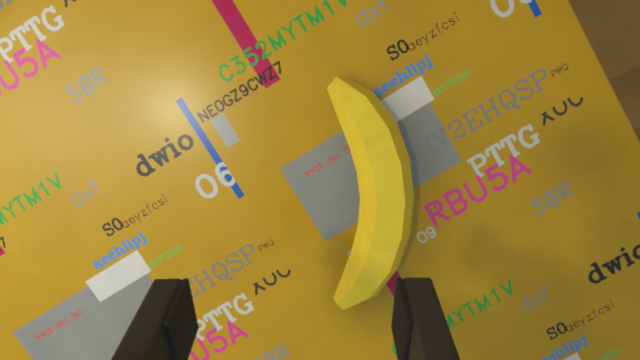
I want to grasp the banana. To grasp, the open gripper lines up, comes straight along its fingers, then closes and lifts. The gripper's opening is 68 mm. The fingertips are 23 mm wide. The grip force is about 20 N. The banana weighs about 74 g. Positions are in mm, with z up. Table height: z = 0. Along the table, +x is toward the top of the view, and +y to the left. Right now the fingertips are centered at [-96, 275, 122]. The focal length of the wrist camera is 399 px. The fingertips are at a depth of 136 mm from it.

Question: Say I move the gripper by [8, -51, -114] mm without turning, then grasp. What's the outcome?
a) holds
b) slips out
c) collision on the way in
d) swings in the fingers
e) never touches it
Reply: a

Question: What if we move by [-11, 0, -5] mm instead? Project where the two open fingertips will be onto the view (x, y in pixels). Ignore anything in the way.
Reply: [199, 325] and [390, 325]

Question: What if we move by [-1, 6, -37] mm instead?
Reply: [206, 267] and [363, 266]

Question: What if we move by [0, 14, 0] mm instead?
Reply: [154, 303] and [353, 302]

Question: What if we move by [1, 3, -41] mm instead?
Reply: [216, 261] and [369, 260]

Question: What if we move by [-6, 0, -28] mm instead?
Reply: [216, 286] and [380, 286]

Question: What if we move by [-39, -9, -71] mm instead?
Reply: [256, 314] and [384, 313]

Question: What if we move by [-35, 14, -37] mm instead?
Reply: [192, 341] and [345, 340]

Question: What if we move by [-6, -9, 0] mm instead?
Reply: [219, 319] and [418, 318]
